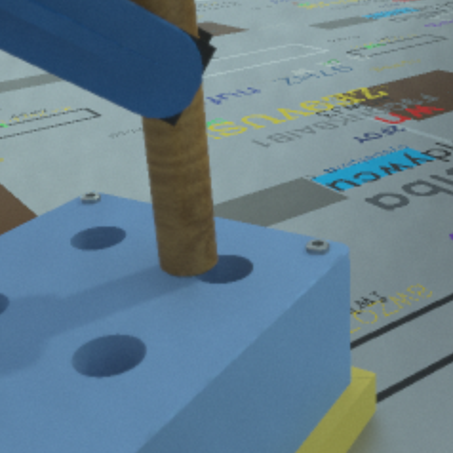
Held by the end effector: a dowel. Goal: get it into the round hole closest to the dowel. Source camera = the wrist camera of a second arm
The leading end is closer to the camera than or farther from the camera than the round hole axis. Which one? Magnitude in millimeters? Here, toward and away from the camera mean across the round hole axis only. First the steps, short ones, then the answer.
Leading end at (189, 264), round hole at (222, 268)
Gap along the axis ≈ 0.9 mm
Pushed straight in, it lands at (189, 268)
Its miss has a component of 3.2 px farther from the camera
Scale that way ≈ 2.35 px/mm
Offset = 3.2 / 2.35 = 1.4 mm
So: farther, 1.4 mm
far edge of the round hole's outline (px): (221, 255)
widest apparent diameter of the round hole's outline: 62 px
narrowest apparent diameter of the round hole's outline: 29 px
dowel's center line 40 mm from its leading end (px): (168, 64)
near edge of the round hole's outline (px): (224, 283)
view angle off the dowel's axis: 63°
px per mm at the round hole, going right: 5.1
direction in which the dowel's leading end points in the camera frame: [0.05, 0.92, 0.39]
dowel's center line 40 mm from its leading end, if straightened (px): (168, 64)
